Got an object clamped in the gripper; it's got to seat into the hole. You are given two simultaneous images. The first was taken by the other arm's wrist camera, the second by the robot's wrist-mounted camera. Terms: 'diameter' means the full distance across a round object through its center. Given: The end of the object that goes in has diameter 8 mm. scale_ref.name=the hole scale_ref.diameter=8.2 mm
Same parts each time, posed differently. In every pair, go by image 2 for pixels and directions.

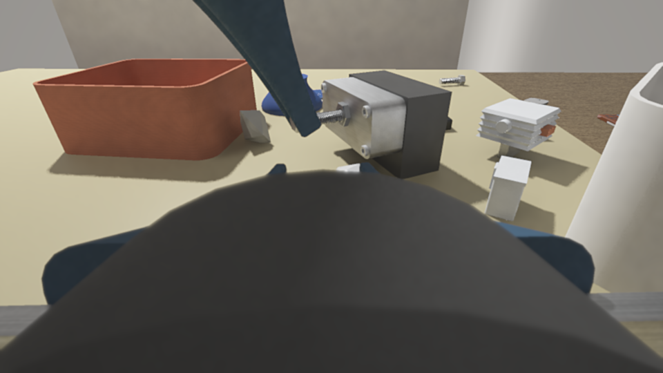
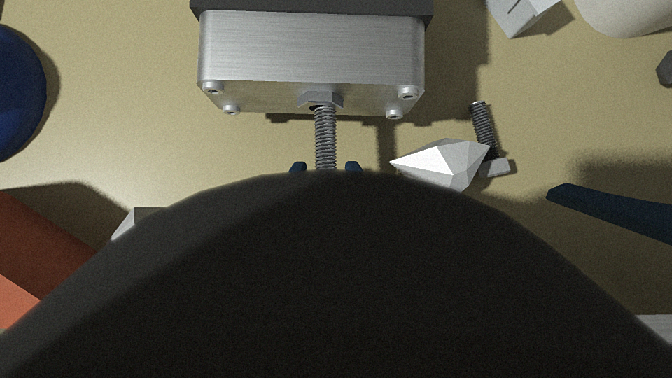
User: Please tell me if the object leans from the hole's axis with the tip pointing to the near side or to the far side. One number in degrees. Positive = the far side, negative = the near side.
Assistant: 2.5
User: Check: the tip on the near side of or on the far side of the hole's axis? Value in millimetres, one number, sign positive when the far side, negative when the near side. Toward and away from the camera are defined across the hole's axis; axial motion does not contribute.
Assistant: 0

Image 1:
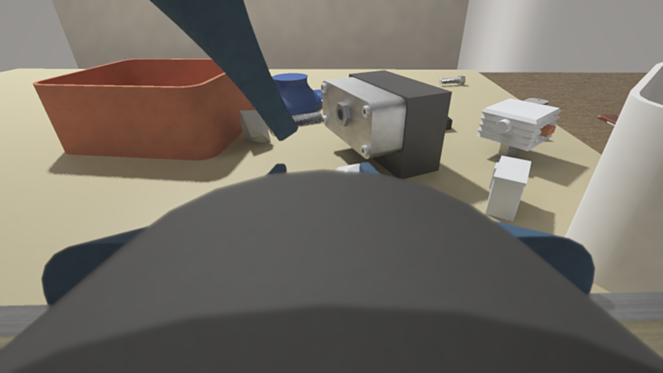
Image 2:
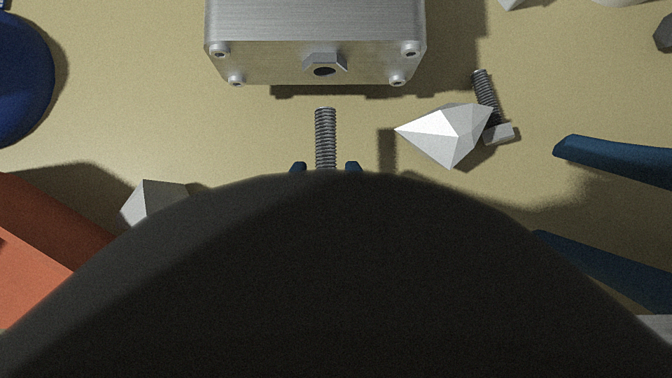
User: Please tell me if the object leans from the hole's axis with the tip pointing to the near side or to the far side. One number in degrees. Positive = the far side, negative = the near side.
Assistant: 0.0
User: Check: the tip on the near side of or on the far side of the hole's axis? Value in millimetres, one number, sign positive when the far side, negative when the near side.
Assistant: 0

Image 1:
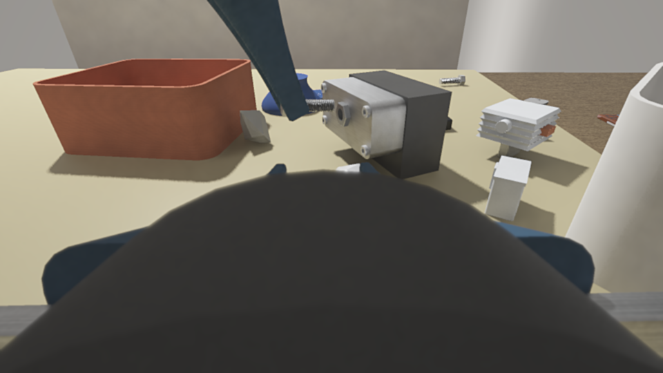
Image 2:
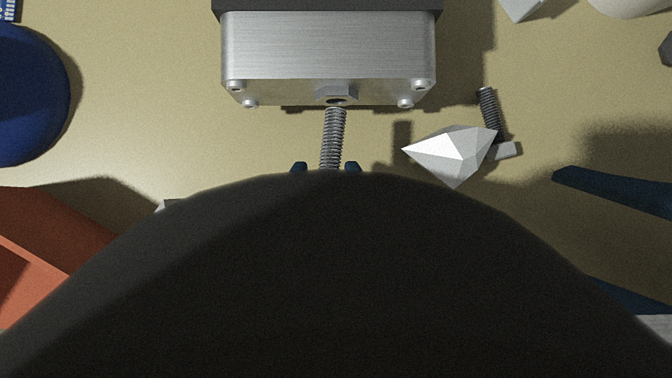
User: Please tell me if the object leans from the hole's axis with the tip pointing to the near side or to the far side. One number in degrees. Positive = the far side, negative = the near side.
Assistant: 6.1
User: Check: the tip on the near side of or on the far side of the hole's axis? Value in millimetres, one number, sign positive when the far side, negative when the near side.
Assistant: -7

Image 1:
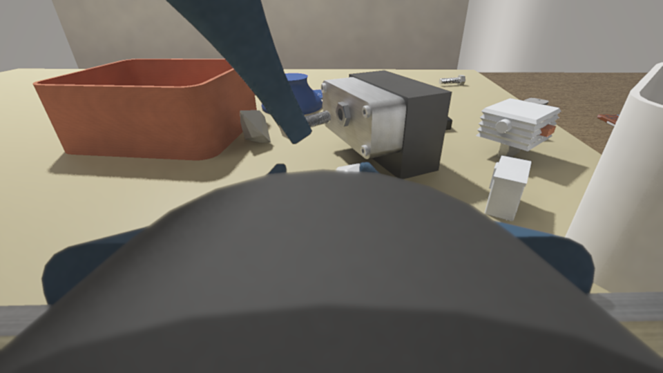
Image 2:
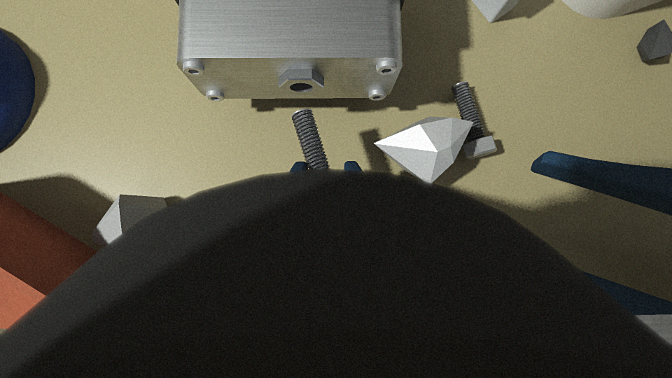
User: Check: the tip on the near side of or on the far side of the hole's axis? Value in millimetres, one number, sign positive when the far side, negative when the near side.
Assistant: 0
